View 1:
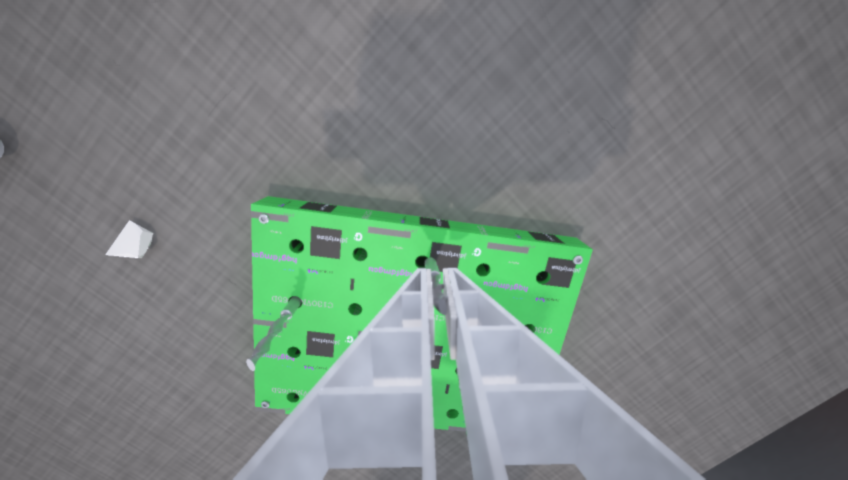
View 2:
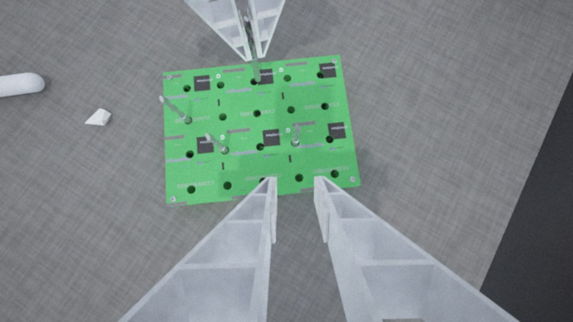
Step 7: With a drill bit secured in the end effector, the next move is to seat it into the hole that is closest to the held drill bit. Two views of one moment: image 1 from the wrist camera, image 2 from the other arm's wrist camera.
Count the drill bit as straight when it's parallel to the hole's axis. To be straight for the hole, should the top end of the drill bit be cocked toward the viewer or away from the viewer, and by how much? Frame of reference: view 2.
Toward the viewer, 10.4°
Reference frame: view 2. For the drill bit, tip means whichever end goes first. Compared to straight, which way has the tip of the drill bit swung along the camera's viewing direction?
Toward the camera
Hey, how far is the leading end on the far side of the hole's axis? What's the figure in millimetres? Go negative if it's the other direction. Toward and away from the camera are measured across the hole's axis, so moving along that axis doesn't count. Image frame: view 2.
+0.1
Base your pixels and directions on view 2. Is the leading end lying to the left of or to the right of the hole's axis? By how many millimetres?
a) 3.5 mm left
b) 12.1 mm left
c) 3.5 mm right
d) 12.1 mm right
c
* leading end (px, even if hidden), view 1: x=430, y=262
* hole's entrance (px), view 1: x=422, y=262
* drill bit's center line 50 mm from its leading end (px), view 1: x=440, y=298
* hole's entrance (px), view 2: x=254, y=81
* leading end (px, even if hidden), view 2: x=258, y=79
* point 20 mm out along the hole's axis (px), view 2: x=250, y=68
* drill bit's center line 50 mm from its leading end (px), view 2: x=248, y=29
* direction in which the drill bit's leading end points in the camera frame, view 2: [0.02, 0.35, 0.94]
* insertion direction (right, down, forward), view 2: [0.00, 0.17, 0.98]
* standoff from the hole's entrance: 1.1 mm
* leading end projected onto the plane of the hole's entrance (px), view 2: x=258, y=80
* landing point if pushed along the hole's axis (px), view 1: x=430, y=261
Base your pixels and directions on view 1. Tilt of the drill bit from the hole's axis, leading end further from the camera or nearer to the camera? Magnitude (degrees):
further, 10.3°
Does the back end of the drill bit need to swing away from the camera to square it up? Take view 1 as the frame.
Yes
